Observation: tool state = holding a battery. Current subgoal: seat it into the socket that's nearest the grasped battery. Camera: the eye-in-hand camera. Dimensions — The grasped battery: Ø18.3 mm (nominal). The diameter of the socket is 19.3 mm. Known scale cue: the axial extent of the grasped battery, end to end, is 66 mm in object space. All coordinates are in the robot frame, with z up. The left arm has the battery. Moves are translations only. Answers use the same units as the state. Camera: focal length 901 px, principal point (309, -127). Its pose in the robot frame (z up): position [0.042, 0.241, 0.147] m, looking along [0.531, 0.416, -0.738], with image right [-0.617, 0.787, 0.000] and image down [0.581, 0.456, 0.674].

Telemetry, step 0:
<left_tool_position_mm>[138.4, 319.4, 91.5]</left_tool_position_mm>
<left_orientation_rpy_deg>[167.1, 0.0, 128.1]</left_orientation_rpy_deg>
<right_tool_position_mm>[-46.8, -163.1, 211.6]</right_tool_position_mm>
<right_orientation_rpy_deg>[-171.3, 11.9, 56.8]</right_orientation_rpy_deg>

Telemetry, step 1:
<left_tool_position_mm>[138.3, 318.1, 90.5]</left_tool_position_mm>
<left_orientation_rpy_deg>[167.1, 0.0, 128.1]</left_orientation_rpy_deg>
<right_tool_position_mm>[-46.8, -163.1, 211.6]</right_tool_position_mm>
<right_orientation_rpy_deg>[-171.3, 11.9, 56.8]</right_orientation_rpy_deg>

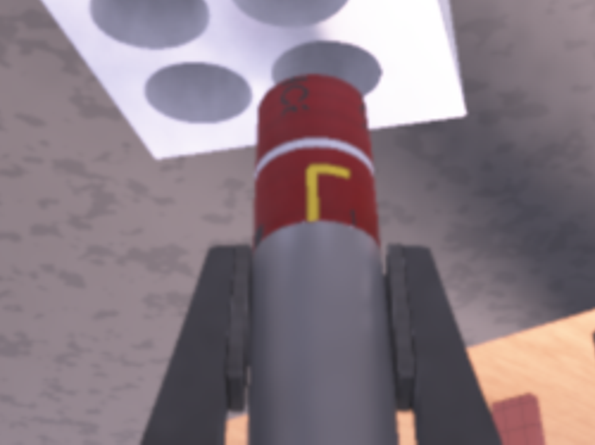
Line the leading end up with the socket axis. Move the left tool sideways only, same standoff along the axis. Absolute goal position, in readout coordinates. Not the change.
[137.1, 320.4, 90.5]
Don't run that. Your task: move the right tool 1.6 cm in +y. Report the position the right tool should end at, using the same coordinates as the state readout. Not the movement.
[-46.8, -147.1, 211.6]
